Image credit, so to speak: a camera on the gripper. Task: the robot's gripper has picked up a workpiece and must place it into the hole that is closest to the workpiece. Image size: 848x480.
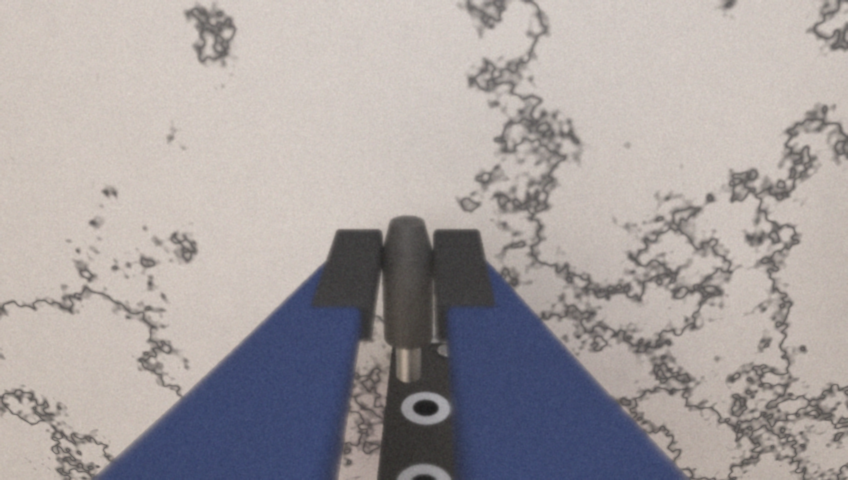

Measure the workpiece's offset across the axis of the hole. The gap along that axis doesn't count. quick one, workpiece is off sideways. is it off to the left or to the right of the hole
to the left
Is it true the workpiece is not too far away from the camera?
Yes
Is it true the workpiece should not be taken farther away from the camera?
No
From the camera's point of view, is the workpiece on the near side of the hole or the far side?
The near side.
